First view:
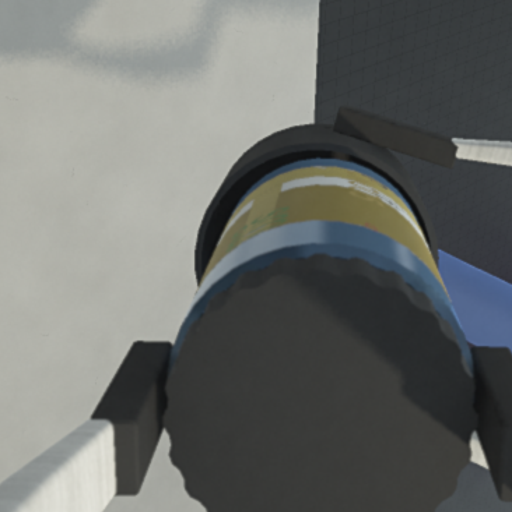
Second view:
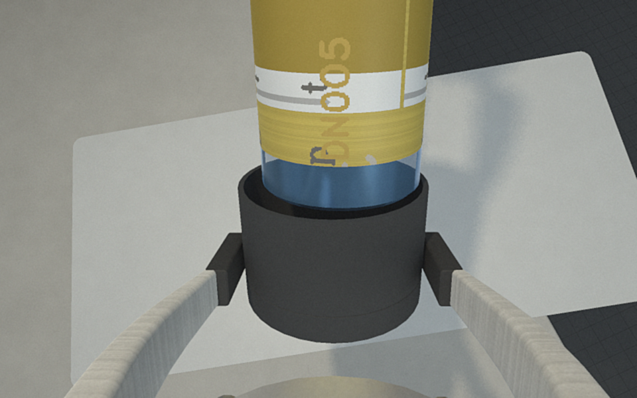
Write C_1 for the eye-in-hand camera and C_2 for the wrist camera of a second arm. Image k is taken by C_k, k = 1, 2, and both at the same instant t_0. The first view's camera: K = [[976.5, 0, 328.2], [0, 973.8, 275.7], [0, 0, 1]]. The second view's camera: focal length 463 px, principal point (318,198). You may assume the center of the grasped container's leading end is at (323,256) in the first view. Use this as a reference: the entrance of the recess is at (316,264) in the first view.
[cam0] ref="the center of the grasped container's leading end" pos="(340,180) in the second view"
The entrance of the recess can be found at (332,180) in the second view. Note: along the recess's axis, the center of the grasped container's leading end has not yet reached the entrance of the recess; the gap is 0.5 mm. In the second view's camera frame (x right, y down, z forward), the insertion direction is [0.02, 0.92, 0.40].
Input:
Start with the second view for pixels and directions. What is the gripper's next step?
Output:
It's lined up and straight, so guide it straight in.
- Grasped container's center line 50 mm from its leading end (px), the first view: (322,305)
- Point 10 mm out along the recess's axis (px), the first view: (316,273)
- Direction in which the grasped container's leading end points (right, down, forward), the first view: [0.00, -0.27, 0.96]
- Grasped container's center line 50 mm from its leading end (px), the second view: (340,45)
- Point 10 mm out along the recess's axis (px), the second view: (332,156)
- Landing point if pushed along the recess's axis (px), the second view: (340,181)
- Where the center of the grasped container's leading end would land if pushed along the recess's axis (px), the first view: (323,256)
